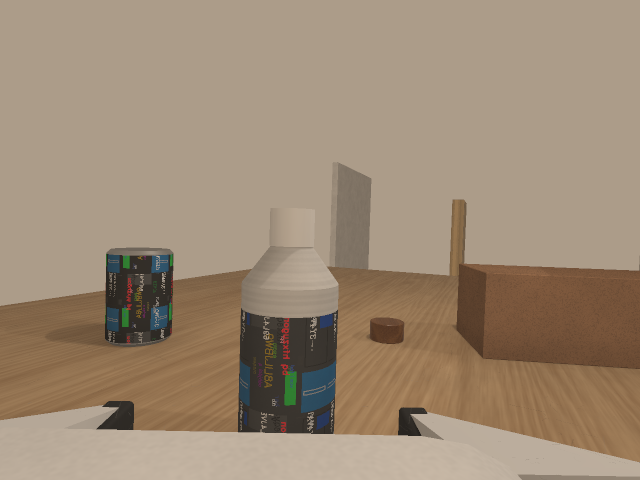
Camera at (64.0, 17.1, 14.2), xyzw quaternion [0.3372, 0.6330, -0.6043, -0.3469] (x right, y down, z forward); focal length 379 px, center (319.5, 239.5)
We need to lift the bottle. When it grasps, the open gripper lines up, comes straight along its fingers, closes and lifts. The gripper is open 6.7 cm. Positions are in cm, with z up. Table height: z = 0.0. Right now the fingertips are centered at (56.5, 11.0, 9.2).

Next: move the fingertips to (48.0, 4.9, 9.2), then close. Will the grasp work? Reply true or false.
false

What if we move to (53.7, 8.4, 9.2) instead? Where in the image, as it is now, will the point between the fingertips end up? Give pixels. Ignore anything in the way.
(261, 366)
